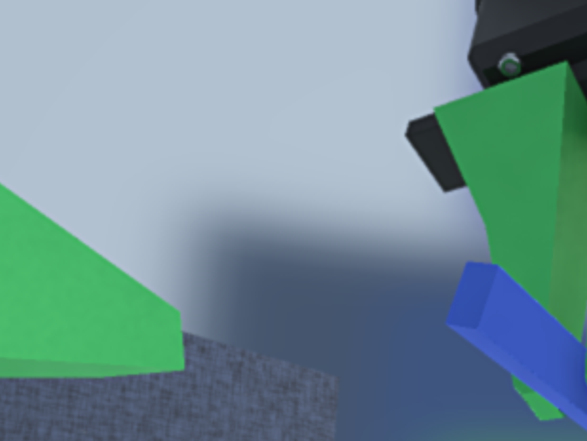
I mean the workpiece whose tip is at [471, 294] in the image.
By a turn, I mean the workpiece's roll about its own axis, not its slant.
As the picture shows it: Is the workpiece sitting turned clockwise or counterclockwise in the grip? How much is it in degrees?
19° clockwise
